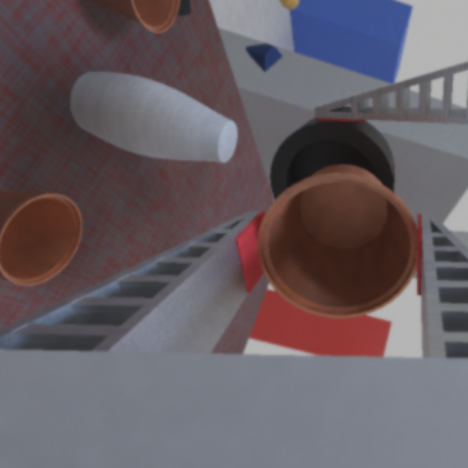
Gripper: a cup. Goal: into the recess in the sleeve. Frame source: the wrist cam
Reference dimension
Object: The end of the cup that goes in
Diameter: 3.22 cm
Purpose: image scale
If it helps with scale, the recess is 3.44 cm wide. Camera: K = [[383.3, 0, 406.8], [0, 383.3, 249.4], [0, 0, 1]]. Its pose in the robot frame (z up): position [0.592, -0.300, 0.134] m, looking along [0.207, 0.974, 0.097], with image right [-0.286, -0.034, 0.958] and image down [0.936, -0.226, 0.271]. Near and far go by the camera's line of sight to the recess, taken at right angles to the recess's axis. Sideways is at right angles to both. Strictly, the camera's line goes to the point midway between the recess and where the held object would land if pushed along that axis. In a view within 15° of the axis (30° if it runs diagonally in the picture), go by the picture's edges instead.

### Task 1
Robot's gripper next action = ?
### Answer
Swing the cup's back end 5° left and 2° farther from the camera, pivoting on its leading end. Shift the cup 7.1 mm left and 1.4 mm closer to the camera. Then guide it straight in.
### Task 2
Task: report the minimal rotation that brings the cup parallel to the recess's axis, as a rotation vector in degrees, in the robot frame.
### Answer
[5, 1, 2]
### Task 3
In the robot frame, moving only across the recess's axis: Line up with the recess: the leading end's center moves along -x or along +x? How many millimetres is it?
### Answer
-x, 2.4 mm
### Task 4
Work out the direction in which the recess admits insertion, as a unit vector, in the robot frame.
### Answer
[-0.24, 0.97, -0.05]
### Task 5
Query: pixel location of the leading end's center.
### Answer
(344, 209)
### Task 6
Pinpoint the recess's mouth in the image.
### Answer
(332, 186)
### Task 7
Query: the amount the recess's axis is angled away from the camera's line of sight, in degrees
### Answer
20°
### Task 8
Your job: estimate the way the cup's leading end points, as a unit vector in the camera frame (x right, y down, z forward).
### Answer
[-0.12, -0.45, 0.88]
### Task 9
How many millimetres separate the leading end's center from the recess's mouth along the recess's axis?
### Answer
12.7 mm
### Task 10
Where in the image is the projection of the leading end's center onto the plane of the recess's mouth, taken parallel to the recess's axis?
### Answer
(348, 197)
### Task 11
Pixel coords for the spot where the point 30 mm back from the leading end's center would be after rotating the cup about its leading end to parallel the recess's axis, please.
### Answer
(331, 248)
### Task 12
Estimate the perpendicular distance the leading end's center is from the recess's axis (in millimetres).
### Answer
7.2 mm
